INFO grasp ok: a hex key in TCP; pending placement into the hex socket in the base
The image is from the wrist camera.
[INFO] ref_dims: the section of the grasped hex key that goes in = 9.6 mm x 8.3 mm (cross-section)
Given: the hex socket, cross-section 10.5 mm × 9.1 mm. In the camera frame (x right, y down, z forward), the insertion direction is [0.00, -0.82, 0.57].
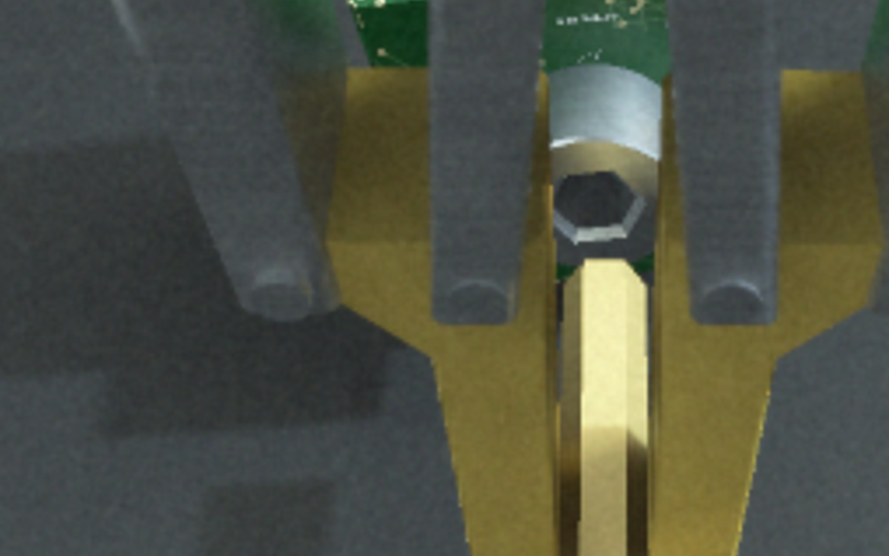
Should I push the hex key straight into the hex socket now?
Not yet. Twist the hex key 9° counterclockwise, as seen from its rear end. Move the hex key 1 mm left and 3 mm toward the camera. Then slide it straight in.

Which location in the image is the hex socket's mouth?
(593, 207)

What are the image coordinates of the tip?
(604, 282)

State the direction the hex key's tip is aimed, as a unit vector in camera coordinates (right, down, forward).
[0.00, -0.82, 0.57]

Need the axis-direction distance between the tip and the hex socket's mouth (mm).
9 mm

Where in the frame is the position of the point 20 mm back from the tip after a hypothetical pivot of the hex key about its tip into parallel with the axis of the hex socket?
(603, 417)

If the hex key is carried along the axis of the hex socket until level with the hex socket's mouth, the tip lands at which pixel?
(604, 225)
